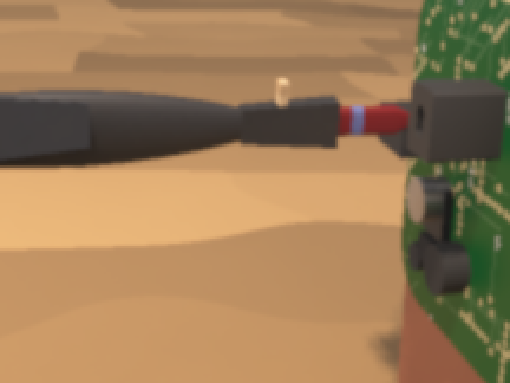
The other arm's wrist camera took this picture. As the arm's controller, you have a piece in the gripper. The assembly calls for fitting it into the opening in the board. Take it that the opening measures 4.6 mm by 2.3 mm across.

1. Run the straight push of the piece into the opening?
Not yet. Turn the piece 4.3° counterclockwise, as seen from its rear end. Shift the piece 2.9 mm farther from the camera. Then push it straight in.
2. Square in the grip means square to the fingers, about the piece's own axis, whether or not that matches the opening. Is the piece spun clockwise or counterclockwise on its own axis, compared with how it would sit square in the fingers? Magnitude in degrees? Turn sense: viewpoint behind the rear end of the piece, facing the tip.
Can't tell exactly from this view: probably between 46.0° clockwise and 10.0° clockwise. I'd look again from closer, or from another side.
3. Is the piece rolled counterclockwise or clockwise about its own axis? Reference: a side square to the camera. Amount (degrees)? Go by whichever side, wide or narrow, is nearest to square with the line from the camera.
Hard to tell from this view: somewhere between 47.0° clockwise and 11.0° clockwise. I'd look again from closer, or from another side.
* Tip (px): (407, 119)
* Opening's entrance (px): (419, 121)
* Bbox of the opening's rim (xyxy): [415, 104, 423, 137]
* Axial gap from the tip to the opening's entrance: 3.0 mm
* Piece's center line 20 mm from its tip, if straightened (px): (259, 124)
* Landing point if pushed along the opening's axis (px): (427, 119)
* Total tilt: 0.2°
